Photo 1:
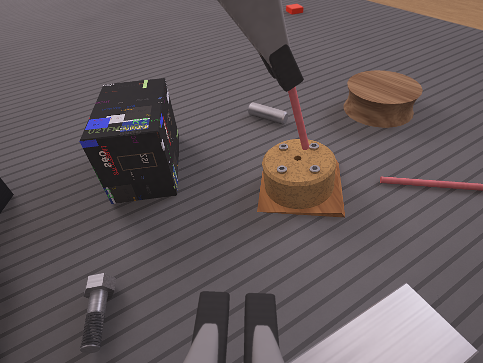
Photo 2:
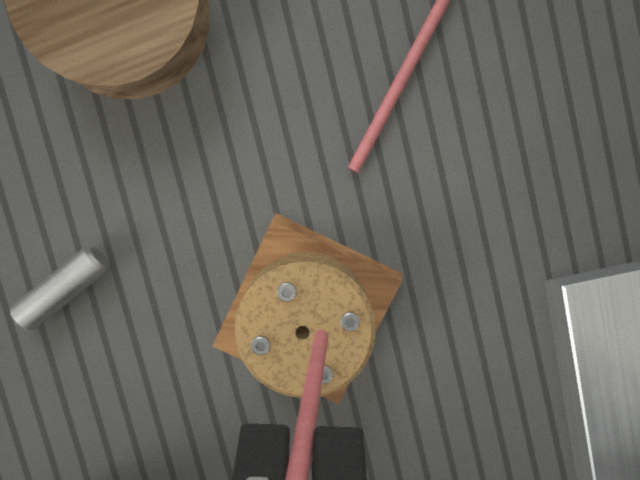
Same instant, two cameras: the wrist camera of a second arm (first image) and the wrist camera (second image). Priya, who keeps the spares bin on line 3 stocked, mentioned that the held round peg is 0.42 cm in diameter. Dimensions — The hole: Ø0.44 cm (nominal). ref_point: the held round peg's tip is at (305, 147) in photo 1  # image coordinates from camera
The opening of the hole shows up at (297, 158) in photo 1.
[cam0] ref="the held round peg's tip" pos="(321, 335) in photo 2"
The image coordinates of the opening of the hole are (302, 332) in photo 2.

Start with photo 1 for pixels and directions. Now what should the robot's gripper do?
Tilt the held round peg's tail end 11.1° right, pivoting on its tip. Shift the held round peg 4.7 mm left and 4.0 mm away from the camera. Then push it straight in.
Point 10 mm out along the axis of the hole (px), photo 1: (297, 144)
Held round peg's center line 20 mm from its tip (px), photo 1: (298, 117)
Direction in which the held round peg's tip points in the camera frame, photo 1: [0.31, 0.72, 0.62]
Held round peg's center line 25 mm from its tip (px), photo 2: (313, 384)
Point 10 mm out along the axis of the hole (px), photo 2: (302, 343)
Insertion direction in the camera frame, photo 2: [-0.01, -0.15, 0.99]
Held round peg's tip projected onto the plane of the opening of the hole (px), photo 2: (320, 325)
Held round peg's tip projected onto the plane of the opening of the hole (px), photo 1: (305, 162)
